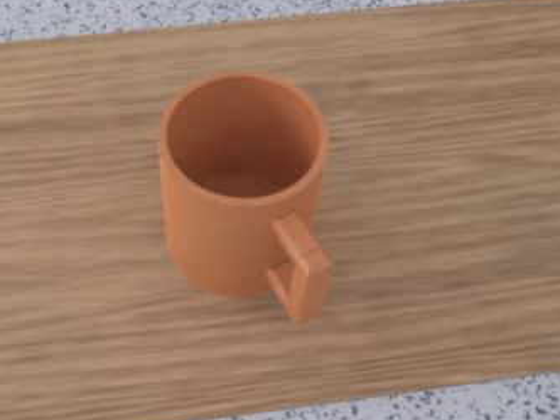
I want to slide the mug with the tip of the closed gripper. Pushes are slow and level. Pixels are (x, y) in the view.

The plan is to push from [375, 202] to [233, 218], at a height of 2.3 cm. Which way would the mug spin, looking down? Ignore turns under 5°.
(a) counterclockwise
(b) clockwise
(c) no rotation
c
